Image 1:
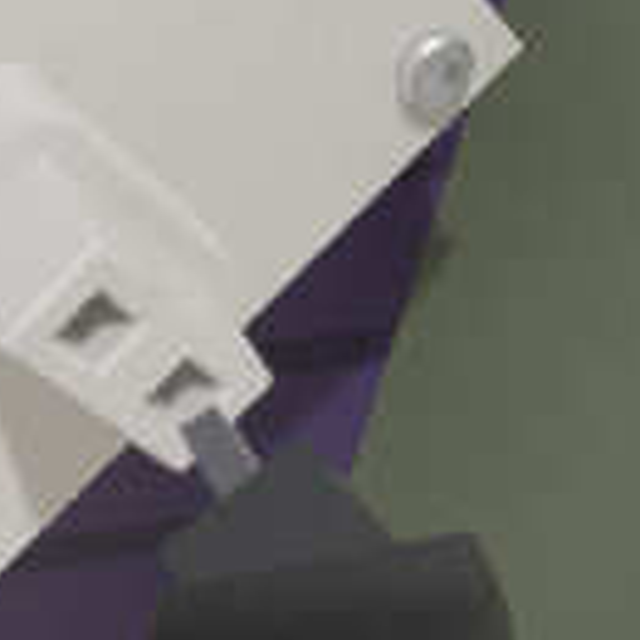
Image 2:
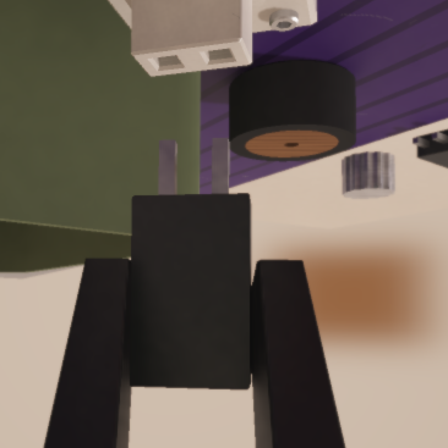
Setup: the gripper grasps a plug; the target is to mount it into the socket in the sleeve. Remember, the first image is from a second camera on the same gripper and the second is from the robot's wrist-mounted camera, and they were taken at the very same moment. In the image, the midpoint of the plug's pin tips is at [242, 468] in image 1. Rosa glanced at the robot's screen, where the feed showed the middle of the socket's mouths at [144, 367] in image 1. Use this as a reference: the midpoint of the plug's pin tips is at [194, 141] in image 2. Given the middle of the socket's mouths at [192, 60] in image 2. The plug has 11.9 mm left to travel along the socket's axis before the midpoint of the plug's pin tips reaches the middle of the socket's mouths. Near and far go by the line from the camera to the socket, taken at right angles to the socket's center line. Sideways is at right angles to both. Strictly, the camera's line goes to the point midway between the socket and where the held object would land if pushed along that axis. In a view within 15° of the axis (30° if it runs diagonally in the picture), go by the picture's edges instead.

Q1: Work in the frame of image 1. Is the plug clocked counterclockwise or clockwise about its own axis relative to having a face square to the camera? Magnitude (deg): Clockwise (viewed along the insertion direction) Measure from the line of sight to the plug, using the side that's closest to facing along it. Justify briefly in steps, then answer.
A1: Across its tip, its midline runs from [225, 481] to [259, 454]
Square to the camera, that would run from [224, 479] to [261, 456]
So it's rolled about 7° counterclockwise
Answer: counterclockwise, 7°
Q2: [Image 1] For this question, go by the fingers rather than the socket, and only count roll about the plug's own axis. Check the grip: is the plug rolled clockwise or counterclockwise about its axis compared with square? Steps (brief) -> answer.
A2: Across its tip, its midline runs from [225, 481] to [259, 454]
Square in the fingers, that would run from [224, 479] to [261, 456]
So it's rolled about 8° counterclockwise
Answer: counterclockwise
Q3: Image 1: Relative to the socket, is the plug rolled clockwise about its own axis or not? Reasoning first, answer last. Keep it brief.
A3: Across its tip, its midline runs from [225, 481] to [259, 454]
Matched to the socket, that would run from [227, 482] to [258, 453]
So it's rolled about 8° clockwise
Answer: yes
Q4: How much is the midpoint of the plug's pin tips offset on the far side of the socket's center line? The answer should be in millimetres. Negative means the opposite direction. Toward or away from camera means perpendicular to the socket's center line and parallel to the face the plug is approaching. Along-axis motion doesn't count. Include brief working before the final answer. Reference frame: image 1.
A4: Image 1: tip at [242, 468], socket at [144, 367]
Image 2: tip at [194, 141], socket at [192, 60]
Let g be the gap along the axis, d the offset away from image 1's camera, and s the offset to the right in image 1
s ≈ 1.7 mm
In image 1 it looks 7.4 mm out along the axis: 0.65 g + 0.76 d - 0.01 s = 7.4
In image 2 it looks 11.6 mm out along the axis: 0.91 g + 0.41 s = 11.6
Solving: g = 12.0 mm, d = -0.5 mm
Answer: -0.5
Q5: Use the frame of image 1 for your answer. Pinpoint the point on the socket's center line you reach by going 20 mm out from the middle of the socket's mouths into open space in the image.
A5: [277, 582]
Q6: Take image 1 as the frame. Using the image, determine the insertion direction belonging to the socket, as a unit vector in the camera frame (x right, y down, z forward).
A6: [-0.42, -0.68, 0.60]
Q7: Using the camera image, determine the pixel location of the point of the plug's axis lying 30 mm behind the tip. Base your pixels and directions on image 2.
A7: [192, 339]
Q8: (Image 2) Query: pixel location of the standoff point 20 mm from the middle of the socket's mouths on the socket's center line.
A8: [191, 191]
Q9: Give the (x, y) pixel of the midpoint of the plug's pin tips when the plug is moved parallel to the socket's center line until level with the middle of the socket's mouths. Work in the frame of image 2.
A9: [195, 65]
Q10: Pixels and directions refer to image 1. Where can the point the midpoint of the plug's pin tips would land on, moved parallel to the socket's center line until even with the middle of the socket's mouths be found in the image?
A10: [165, 347]
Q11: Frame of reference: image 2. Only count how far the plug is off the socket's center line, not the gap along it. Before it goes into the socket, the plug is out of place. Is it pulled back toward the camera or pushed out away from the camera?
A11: Pushed out
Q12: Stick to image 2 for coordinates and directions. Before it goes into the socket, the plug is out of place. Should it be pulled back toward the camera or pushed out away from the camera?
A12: Pulled back
